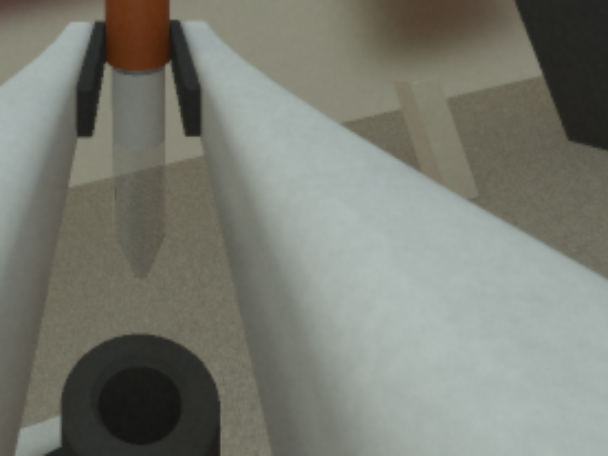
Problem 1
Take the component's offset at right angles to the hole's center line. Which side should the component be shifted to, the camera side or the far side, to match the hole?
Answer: The camera side, 21.3 mm.

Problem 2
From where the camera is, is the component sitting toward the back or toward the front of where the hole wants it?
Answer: back

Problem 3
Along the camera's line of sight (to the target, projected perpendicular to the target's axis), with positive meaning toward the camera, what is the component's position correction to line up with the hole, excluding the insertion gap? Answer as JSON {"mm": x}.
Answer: {"mm": 21.3}
